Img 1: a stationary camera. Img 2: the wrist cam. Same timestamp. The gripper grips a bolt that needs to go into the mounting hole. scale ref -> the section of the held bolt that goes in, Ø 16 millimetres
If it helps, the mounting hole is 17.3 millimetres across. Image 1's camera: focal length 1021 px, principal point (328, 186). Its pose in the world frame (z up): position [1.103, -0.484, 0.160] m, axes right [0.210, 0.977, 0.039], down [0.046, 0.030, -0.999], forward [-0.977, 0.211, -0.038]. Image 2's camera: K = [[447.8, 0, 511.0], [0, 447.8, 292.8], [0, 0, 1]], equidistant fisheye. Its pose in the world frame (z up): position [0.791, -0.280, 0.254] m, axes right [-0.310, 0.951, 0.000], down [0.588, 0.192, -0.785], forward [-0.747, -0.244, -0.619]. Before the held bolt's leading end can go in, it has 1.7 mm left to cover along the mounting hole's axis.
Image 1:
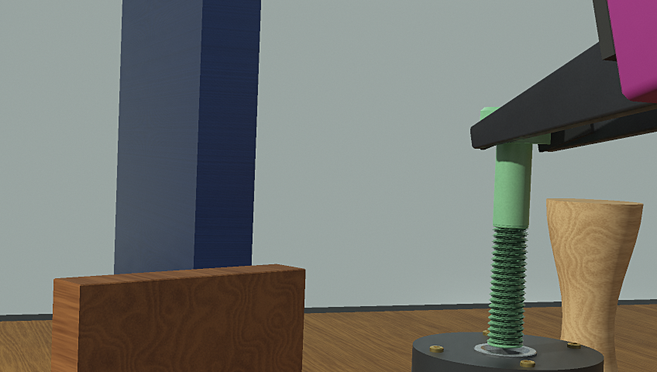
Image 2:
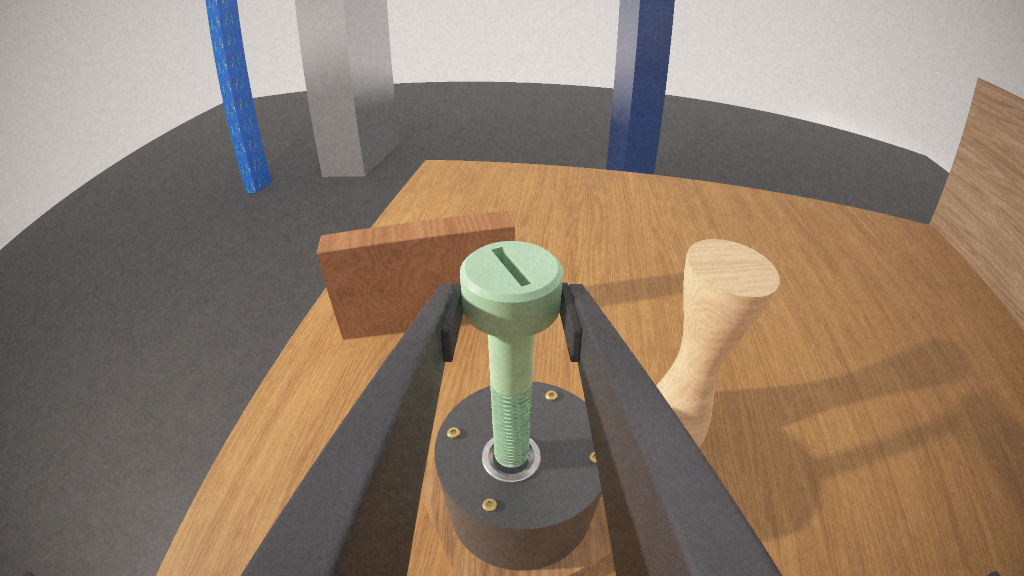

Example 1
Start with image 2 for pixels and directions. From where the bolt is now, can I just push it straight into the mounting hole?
Yes. It's lined up and straight, so push it straight in.
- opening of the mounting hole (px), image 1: (505, 349)
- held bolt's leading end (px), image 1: (505, 345)
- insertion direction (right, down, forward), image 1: [-0.04, 1.00, 0.04]
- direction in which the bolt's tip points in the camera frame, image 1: [-0.04, 1.00, 0.04]
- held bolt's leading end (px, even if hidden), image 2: (511, 453)
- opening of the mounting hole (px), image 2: (511, 455)
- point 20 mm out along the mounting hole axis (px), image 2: (511, 431)
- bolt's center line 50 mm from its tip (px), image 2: (511, 383)
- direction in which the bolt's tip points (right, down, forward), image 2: [0.00, 0.79, 0.62]
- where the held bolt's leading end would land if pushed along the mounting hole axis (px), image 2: (511, 455)
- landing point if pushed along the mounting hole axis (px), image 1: (504, 348)
